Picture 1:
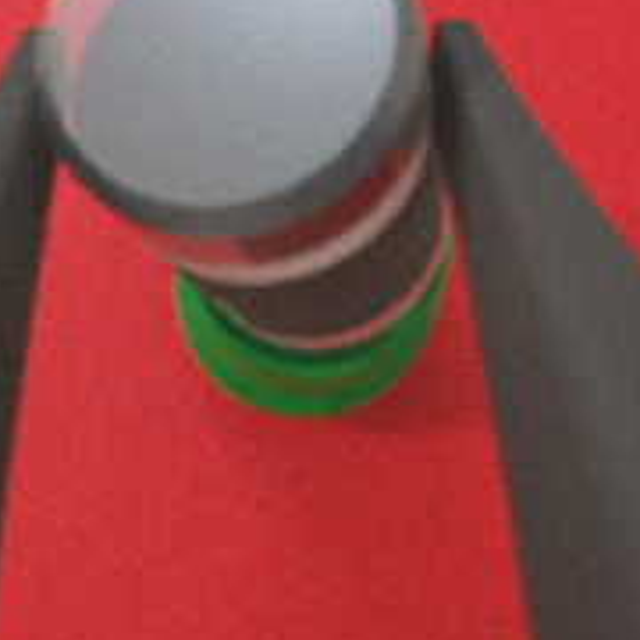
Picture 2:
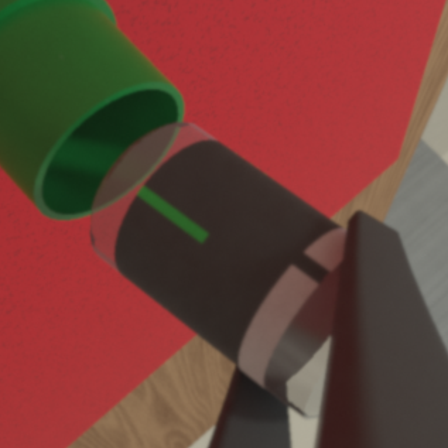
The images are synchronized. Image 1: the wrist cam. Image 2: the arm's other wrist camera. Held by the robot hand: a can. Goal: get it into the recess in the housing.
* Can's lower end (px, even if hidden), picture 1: (318, 222)

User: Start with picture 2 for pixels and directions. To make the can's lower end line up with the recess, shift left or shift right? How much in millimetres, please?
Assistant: 0 mm
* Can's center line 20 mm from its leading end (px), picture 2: (221, 245)
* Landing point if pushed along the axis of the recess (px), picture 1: (314, 241)
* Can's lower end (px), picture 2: (145, 189)
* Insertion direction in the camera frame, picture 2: [-0.68, -0.72, 0.16]
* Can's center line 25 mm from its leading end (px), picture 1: (282, 157)
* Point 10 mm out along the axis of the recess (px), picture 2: (146, 189)
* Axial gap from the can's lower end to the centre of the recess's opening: 10 mm
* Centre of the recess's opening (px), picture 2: (113, 154)
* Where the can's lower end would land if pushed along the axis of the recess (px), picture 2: (113, 154)

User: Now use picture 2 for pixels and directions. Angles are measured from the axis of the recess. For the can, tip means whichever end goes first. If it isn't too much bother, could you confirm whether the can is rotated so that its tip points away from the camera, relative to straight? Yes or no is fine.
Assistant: Yes

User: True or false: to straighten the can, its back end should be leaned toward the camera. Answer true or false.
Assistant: false

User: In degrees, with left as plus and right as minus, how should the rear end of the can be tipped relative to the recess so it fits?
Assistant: +9.4°
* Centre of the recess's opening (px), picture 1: (314, 241)
